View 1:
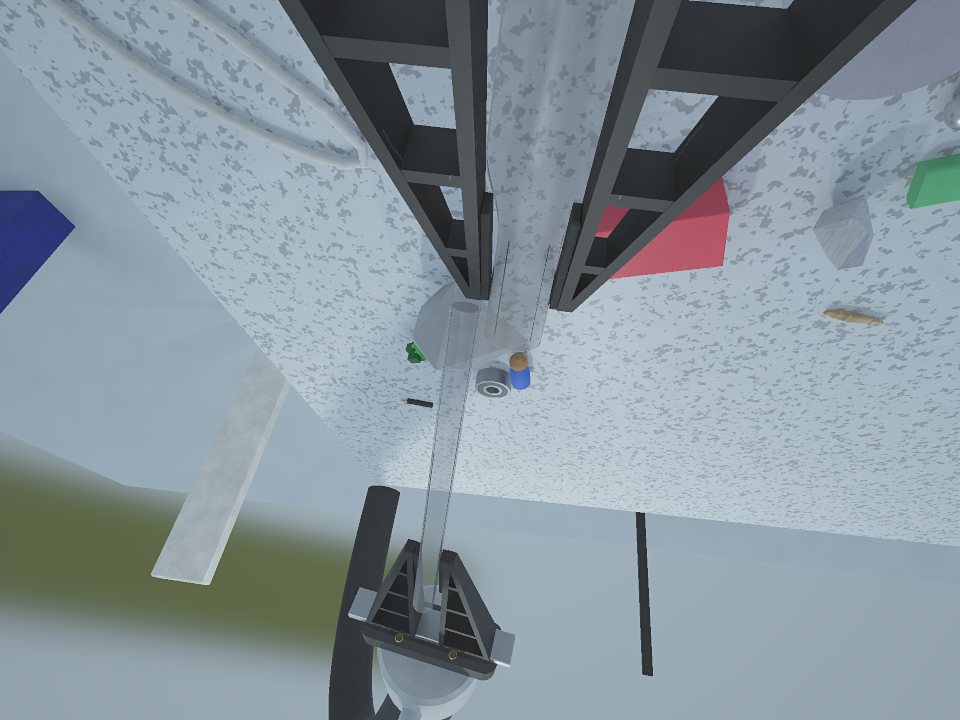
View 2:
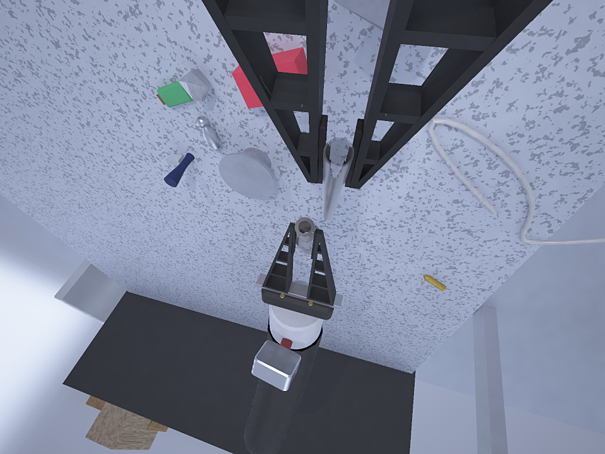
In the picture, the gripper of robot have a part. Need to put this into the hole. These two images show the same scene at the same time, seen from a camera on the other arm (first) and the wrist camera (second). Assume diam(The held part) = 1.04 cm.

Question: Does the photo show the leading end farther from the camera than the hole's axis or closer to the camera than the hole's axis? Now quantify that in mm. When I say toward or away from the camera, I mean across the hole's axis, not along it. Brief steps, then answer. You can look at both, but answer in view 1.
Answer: Leading end at (465, 306), hole at (512, 336)
Gap along the axis ≈ 0.6 mm
Pushed straight in, it lands at (466, 305)
Its miss has a component of 24.6 px farther from the camera
Scale that way ≈ 1.44 px/mm
Offset = 24.6 / 1.44 = 17.1 mm
=> Farther, 17.1 mm

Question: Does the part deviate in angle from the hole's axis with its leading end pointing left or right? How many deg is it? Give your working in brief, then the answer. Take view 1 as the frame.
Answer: Leading end at (465, 306)
50 mm back along its center line: (448, 426)
If it were straight, that would be at (453, 420)
The difference has a component of 3.3 px left
At about 2.55 px/mm, that's 3.3 / 2.55 = 1.3 mm
Its back end leans asin(1.3 / 50) = 1° that way, so its leading end points right
=> Right, 1°

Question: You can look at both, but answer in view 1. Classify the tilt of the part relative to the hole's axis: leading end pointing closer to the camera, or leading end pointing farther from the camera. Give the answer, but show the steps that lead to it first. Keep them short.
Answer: Leading end at (465, 306)
50 mm back along its center line: (448, 426)
If it were straight, that would be at (453, 420)
The difference has a component of 7.0 px closer to the camera
At about 1.68 px/mm, that's 7.0 / 1.68 = 4.2 mm
Its back end leans asin(4.2 / 50) = 5° that way, so its leading end points farther from the camera
=> Farther
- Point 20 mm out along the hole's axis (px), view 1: (503, 389)
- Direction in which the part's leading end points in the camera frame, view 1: [0.15, -0.87, -0.47]
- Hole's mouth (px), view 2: (304, 227)
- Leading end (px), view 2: (328, 213)
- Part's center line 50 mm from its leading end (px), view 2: (329, 204)
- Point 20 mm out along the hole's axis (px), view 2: (303, 222)
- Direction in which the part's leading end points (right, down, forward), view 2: [0.06, 0.09, 0.99]
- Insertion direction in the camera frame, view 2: [0.06, 0.17, 0.98]
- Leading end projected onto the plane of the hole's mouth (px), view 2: (328, 214)

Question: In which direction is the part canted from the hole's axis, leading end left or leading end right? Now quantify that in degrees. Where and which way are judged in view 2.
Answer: 0°
